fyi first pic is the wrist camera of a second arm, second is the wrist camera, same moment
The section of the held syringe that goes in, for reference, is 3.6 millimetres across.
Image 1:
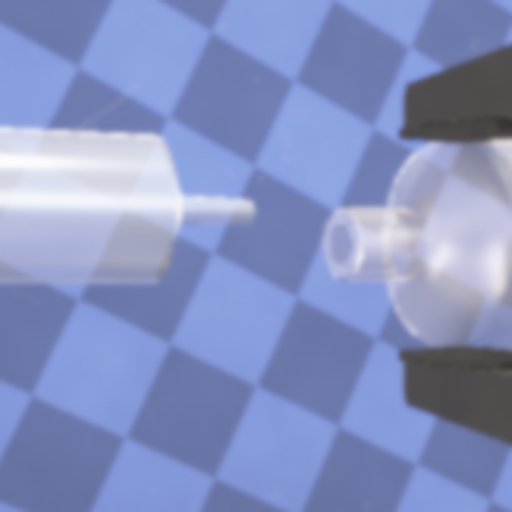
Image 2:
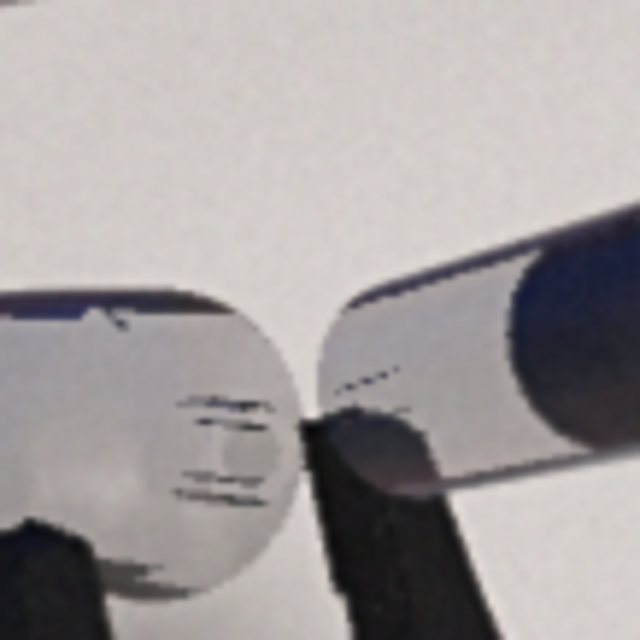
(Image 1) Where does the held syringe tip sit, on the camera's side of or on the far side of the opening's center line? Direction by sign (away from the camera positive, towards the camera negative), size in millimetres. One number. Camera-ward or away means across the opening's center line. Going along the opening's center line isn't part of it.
3.7
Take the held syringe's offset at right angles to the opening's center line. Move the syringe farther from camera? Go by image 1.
No
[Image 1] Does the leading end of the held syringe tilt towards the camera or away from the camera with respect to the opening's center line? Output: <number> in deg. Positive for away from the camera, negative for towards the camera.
-8.7
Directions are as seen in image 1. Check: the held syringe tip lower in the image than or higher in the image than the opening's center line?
Higher
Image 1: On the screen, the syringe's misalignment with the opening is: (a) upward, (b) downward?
(a) upward
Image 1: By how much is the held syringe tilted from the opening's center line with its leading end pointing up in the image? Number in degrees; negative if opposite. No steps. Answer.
-0.6
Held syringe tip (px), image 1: (250, 211)
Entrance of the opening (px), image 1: (340, 244)
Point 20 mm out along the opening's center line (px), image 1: (199, 244)
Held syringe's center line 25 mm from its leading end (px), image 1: (47, 206)
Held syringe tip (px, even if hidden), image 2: (345, 404)
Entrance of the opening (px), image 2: (252, 454)
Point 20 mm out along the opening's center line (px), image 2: (368, 466)
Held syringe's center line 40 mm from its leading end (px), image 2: (603, 341)
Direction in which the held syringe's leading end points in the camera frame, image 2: [-0.58, 0.15, 0.80]
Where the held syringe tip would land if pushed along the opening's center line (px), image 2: (282, 400)
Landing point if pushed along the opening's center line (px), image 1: (325, 212)
